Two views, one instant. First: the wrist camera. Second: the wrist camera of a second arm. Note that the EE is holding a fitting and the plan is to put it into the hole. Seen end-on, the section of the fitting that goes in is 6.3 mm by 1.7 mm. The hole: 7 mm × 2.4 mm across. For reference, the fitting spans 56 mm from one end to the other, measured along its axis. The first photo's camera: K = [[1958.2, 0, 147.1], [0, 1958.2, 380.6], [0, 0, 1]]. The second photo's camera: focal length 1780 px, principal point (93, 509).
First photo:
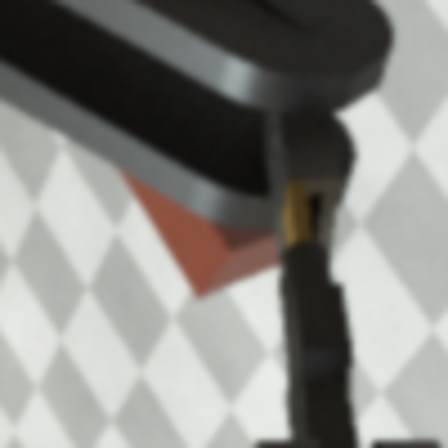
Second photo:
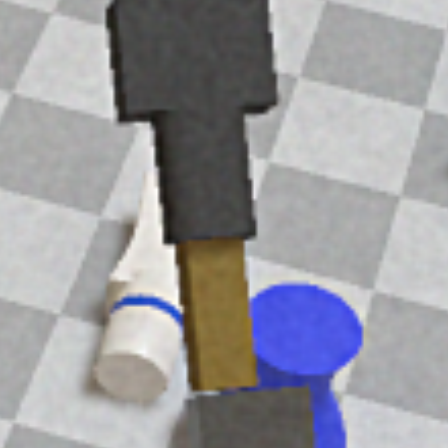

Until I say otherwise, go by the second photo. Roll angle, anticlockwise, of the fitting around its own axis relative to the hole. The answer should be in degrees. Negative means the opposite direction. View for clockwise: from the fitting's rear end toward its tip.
2.4
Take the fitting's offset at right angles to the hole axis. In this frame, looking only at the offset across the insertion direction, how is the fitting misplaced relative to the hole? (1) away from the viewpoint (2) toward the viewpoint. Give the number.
2
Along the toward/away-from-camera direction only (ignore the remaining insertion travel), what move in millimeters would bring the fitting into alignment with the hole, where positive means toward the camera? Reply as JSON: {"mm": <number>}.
{"mm": -2.2}
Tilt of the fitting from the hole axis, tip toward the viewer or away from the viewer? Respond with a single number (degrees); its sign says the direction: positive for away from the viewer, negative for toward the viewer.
-0.3
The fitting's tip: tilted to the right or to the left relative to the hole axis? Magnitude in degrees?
Right, 0.3 degrees
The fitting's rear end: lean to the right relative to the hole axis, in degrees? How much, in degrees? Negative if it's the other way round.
-0.3
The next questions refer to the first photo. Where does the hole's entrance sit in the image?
(309, 220)
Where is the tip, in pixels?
(293, 203)
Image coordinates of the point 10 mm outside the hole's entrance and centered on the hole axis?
(316, 276)
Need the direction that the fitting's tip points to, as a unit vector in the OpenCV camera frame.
[-0.01, -0.60, 0.80]
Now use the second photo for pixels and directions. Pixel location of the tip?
(226, 389)
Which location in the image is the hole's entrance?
(246, 392)
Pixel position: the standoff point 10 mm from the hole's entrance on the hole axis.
(235, 279)
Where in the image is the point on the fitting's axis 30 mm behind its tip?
(190, 45)
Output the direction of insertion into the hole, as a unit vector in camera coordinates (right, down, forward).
[0.10, 1.00, 0.01]
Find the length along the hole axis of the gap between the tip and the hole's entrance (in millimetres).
0.3 mm
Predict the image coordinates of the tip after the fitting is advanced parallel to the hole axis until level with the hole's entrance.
(226, 393)
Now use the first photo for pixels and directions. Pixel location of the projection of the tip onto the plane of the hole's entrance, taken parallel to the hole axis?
(293, 201)
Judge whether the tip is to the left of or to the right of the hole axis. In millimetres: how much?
Left, 1.3 mm
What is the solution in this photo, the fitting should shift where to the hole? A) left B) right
B
